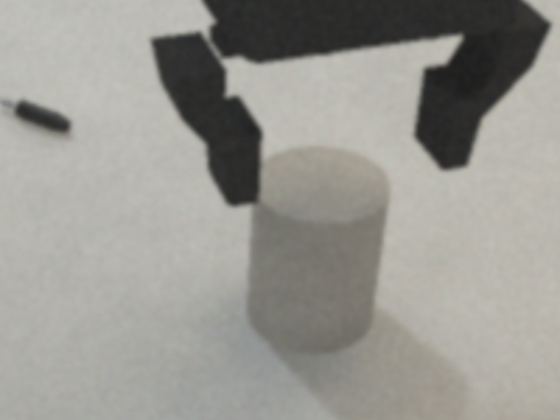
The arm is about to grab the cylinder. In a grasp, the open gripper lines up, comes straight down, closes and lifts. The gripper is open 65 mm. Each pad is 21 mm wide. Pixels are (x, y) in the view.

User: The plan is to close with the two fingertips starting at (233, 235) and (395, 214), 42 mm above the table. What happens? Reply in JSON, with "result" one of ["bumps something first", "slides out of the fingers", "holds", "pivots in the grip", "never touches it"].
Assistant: {"result": "holds"}
